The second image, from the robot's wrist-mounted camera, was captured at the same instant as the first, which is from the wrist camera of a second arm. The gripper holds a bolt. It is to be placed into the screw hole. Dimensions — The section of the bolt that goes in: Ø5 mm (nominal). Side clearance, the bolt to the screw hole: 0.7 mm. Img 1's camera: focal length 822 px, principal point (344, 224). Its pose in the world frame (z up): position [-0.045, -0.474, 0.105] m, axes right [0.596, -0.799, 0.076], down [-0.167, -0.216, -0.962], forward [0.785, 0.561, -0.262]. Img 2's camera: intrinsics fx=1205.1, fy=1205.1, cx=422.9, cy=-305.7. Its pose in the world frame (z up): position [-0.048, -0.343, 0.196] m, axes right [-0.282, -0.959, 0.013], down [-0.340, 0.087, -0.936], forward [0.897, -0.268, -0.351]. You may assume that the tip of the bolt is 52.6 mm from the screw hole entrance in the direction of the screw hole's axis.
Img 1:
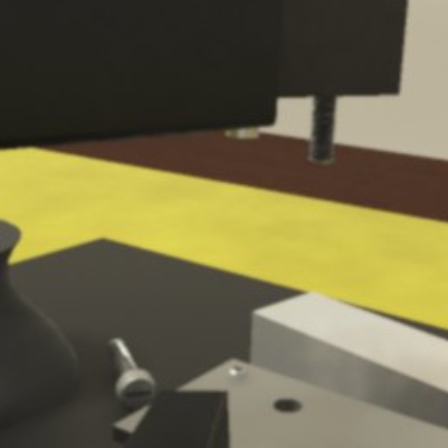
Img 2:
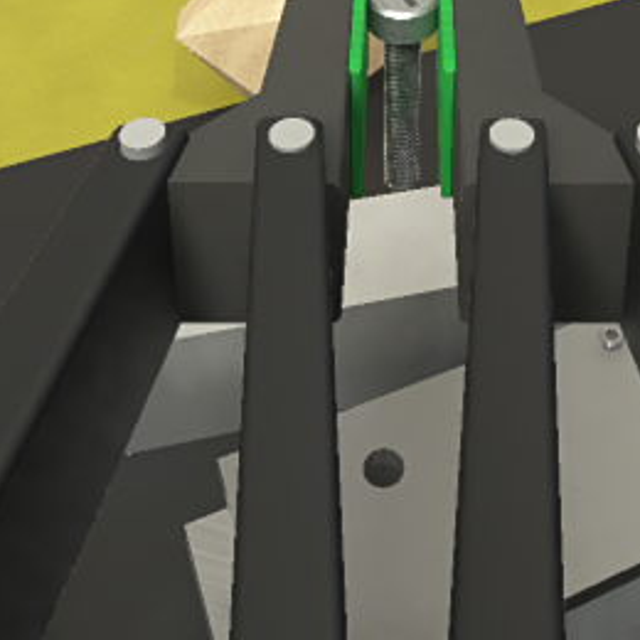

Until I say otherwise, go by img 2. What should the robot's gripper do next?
Move the bolt 2.4 mm left and 2.4 mm towards the camera. Then slide it straight in.

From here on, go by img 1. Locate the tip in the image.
(320, 160)

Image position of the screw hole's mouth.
(287, 405)

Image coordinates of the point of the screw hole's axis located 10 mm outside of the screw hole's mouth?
(290, 361)

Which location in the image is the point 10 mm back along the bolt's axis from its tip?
(324, 108)

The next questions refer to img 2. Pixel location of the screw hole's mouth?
(383, 467)

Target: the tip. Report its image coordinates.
(401, 178)

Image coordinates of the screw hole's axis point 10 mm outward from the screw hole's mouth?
(383, 419)

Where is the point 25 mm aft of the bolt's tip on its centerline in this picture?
(402, 26)

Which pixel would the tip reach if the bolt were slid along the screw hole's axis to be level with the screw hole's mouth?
(399, 452)

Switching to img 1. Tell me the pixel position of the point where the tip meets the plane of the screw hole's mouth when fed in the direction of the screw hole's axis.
(303, 407)

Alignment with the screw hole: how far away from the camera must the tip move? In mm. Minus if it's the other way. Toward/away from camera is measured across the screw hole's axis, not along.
0.5
